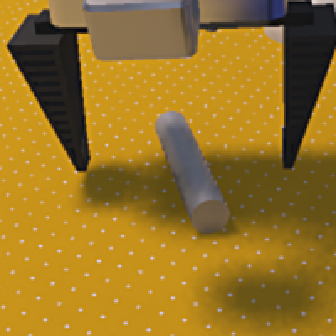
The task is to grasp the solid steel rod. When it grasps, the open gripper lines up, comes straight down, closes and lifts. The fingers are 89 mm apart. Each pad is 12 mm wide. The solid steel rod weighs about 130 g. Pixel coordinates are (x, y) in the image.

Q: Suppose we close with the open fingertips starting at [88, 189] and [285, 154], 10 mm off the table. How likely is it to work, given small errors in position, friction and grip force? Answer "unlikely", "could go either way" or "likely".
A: could go either way
